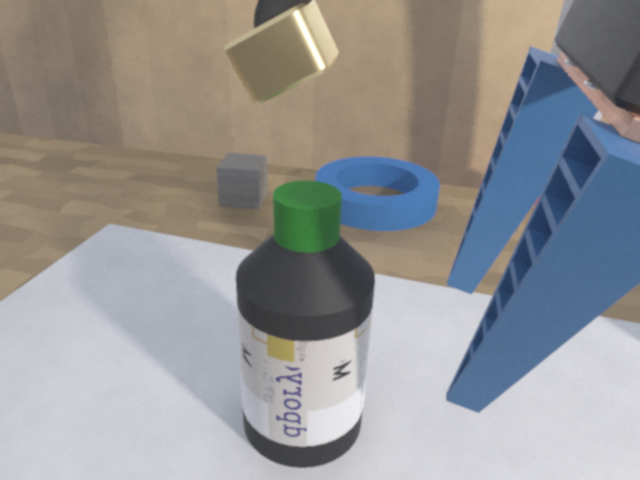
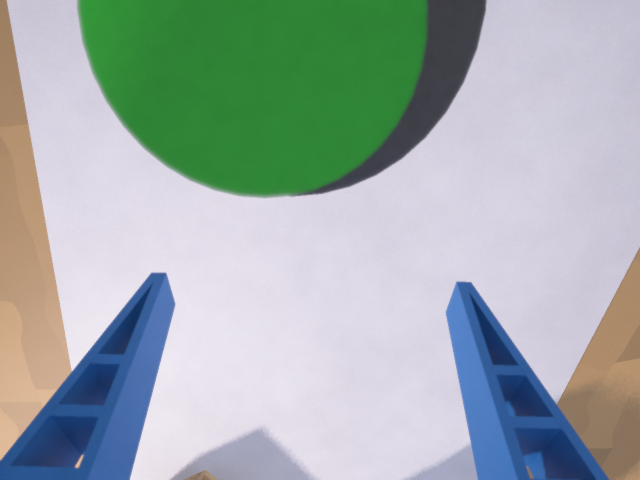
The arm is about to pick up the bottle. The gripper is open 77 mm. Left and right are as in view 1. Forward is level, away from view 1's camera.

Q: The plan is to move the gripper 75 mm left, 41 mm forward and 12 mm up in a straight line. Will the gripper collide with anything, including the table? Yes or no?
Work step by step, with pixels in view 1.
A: Path of the gripper's tip: (460, 337) to (296, 261)
Height above the table: 63 mm to 76 mm
After 45 mm, a finger hits the bottle at (345, 343).
Answer: Yes
